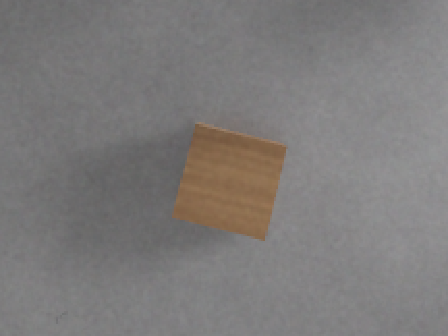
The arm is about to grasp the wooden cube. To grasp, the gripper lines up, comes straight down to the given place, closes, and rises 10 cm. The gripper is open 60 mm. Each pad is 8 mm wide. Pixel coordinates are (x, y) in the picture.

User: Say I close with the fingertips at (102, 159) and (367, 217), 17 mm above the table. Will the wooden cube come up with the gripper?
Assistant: Yes.
